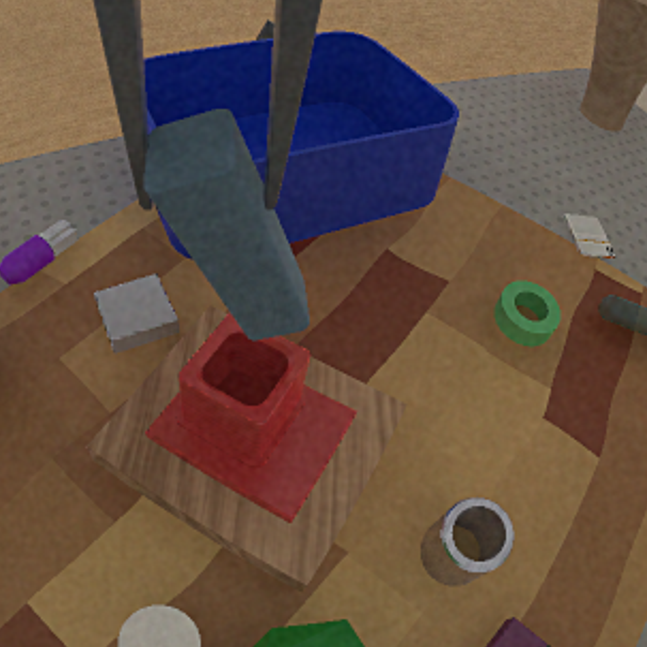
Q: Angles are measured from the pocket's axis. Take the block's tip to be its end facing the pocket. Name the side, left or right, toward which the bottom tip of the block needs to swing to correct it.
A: left
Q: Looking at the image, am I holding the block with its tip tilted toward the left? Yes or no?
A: No
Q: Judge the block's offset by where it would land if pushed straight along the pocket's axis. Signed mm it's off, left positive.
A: -6.9 mm
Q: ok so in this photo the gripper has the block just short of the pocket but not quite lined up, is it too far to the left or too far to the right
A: too far to the right
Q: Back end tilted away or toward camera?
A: toward
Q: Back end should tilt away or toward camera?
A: away
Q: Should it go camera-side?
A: Yes.
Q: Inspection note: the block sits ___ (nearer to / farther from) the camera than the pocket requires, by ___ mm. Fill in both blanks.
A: Farther from, 4.2 mm
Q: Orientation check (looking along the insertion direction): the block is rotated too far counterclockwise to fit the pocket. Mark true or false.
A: True
